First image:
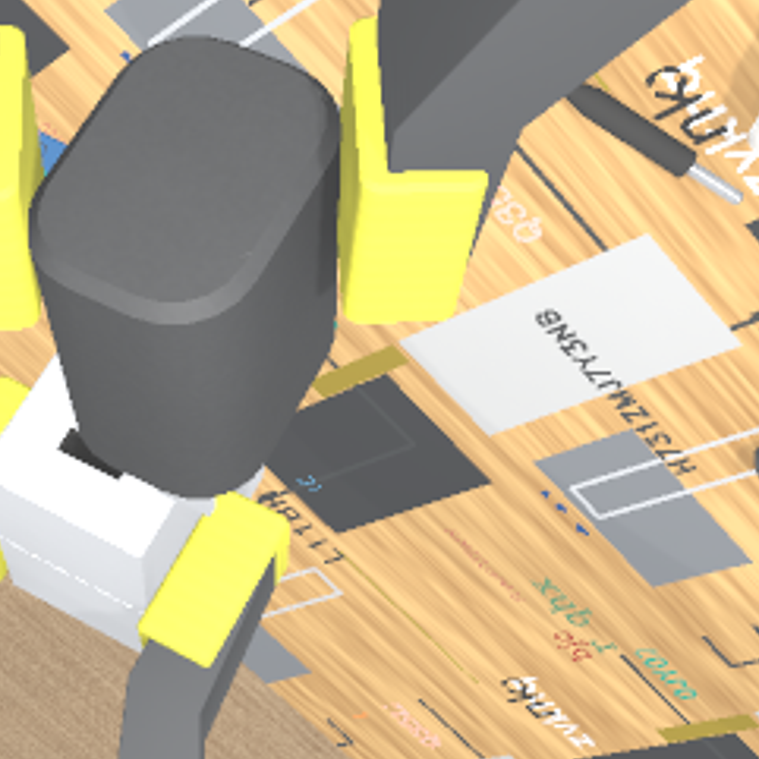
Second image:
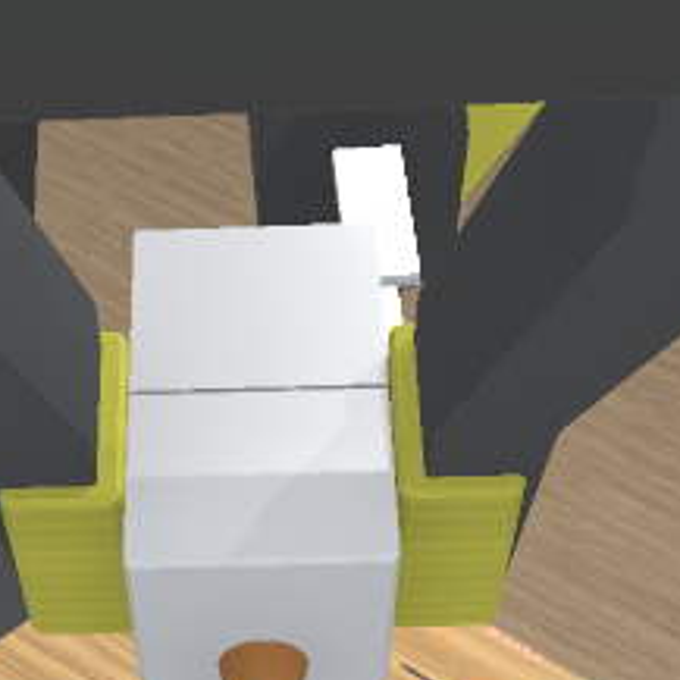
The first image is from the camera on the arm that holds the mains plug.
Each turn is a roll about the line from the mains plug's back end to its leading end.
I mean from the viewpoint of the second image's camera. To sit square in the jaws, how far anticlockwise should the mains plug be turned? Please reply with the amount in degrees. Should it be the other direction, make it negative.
-30
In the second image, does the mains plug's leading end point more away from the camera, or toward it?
toward
